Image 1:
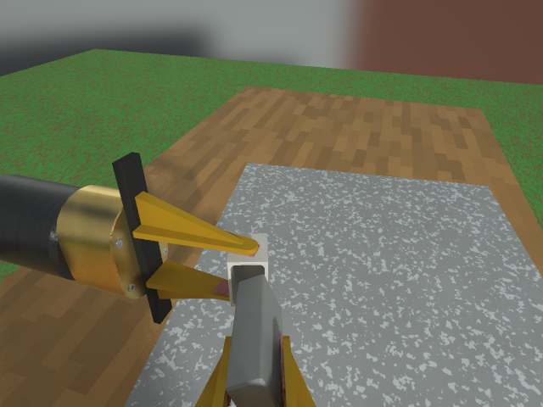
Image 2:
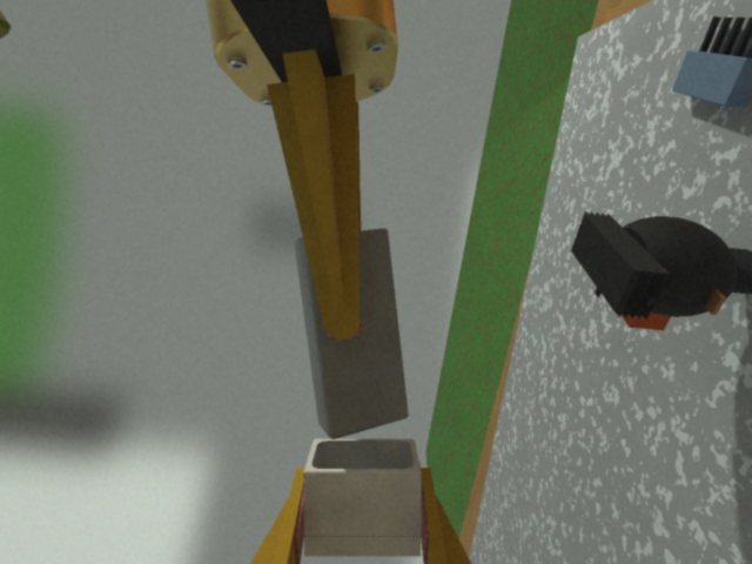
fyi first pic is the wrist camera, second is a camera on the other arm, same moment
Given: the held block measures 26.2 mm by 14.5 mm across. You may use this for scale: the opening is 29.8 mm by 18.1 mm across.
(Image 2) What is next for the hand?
Swing the held block's tail end 6.6° right, pivoting on its tip. Roll it 22.5° clockwise, as seen from its tail end. Move the held block 7 mm closer to the camera. Then slide it straight in.
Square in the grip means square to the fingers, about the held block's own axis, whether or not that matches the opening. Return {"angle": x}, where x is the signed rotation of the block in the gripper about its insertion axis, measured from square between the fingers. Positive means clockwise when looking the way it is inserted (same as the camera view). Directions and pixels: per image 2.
{"angle": -22.5}
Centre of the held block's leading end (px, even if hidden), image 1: [260, 295]
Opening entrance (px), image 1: [248, 285]
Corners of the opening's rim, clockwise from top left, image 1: [230, 265], [264, 264], [264, 304], [233, 304]
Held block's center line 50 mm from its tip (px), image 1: [258, 382]
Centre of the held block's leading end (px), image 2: [363, 421]
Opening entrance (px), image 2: [363, 453]
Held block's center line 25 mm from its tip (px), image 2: [354, 345]
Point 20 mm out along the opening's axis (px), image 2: [363, 389]
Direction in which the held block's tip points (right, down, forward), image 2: [0.12, 0.99, 0.11]
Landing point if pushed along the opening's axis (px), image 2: [363, 444]
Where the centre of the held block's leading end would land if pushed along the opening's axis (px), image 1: [260, 285]
